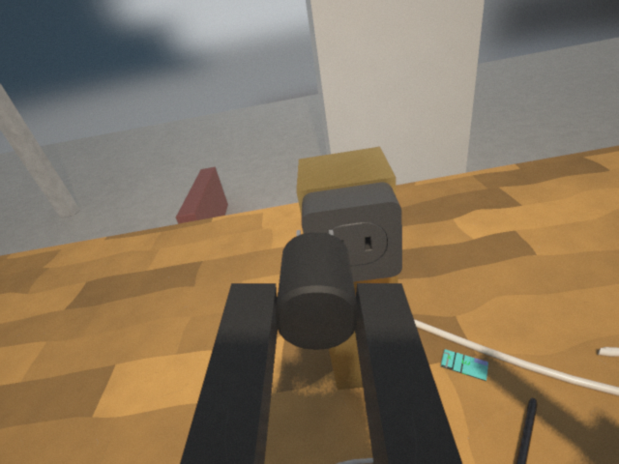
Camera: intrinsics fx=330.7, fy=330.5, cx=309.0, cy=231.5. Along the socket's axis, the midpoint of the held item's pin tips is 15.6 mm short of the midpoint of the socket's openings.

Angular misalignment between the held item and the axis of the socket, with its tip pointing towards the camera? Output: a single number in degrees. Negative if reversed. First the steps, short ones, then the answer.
If it were straight, the held item would be seen about 35° from end-on
It's seen about 35° from end-on
Its tail end leans 35 - 35 = 0°
Answer: 0

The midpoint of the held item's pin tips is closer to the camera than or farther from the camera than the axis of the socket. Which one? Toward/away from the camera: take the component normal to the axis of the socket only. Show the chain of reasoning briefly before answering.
Tip at [314, 236], socket at [354, 245]
Gap along the axis ≈ 15.6 mm
Pushed straight in, it lands at [314, 216]
Its miss has a component of 34.0 px closer to the camera
Scale that way ≈ 1.83 px/mm
Offset = 34.0 / 1.83 = 18.6 mm
Answer: Closer

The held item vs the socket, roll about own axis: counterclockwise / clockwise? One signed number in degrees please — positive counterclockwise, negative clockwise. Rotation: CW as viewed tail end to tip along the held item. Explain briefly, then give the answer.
Across its tip, its midline runs from [296, 236] to [332, 236]
Matched to the socket, that would run from [297, 238] to [332, 233]
So it's rolled about 9° clockwise
Answer: -9

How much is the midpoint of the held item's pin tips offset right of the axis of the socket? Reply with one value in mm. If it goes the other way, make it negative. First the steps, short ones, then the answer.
Tip at [314, 236], socket at [354, 245]
Gap along the axis ≈ 15.6 mm
Pushed straight in, it lands at [314, 216]
Its miss has a component of 36.6 px left
Scale that way ≈ 2.22 px/mm
Offset = 36.6 / 2.22 = 16.5 mm
Answer: -16.5
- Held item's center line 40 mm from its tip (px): [316, 312]
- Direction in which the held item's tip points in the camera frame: [0.00, -0.56, 0.83]
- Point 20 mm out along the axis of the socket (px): [360, 274]
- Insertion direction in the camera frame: [0.00, -0.56, 0.83]
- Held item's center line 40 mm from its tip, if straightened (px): [316, 312]
